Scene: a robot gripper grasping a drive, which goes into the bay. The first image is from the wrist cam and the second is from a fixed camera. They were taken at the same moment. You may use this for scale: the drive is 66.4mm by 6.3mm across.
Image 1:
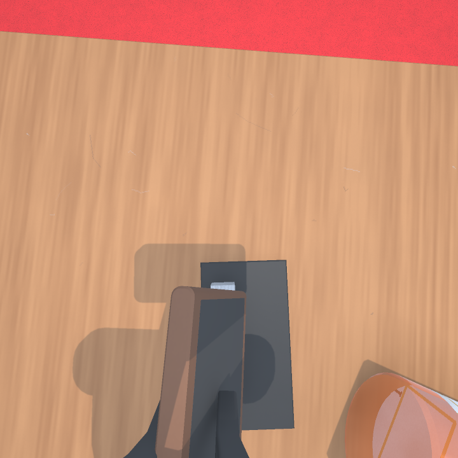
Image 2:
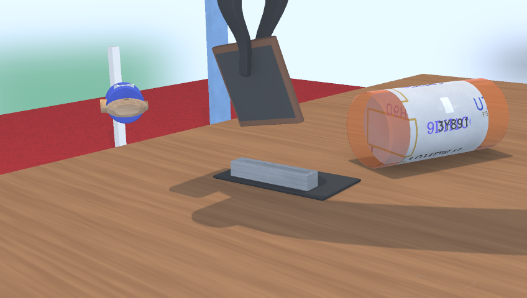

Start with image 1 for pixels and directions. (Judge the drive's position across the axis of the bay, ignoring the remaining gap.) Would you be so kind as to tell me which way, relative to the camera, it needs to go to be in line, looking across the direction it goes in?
Away from the camera
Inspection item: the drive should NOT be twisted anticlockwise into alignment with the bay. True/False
False
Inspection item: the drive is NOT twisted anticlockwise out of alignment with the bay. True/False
True
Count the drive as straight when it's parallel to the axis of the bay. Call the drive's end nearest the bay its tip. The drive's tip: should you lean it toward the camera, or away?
toward
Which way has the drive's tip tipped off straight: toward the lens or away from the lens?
Away from the lens, by 11°.
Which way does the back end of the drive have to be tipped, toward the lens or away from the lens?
Away from the lens
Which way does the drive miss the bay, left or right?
right
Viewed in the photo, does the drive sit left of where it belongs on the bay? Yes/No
No
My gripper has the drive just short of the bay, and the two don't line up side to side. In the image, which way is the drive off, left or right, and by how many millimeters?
Right, 6.7 mm
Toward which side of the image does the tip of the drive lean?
Right
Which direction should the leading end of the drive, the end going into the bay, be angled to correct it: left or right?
left
